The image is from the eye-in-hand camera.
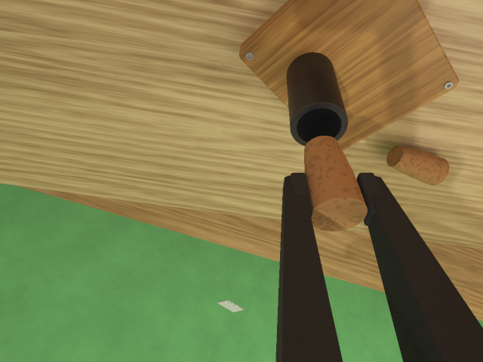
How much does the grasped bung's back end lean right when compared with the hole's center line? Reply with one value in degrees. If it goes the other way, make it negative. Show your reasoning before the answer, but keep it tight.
Leading end at (321, 149)
30 mm back along its center line: (335, 202)
If it were straight, that would be at (330, 202)
The difference has a component of 4.4 px right
At about 2.79 px/mm, that's 4.4 / 2.79 = 1.6 mm
Its back end leans asin(1.6 / 30) = 3° that way, so its leading end points left
Final answer: 3
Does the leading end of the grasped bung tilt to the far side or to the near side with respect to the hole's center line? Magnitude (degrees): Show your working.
If it were straight, the grasped bung would be seen about 42° from end-on
It's seen about 43° from end-on
Its back end leans 43 - 42 = 1° to the far side, so its leading end points to the near side
Final answer: 1° to the near side
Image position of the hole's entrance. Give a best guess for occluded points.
(318, 126)
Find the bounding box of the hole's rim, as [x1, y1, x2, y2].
[296, 108, 341, 143]
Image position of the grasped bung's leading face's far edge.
(323, 161)
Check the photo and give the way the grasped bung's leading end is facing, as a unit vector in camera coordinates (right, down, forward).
[0.00, -0.73, 0.68]
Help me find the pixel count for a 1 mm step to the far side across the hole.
1.7
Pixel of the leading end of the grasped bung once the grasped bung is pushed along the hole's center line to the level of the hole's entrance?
(318, 130)
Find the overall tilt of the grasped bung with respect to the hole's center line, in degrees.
3
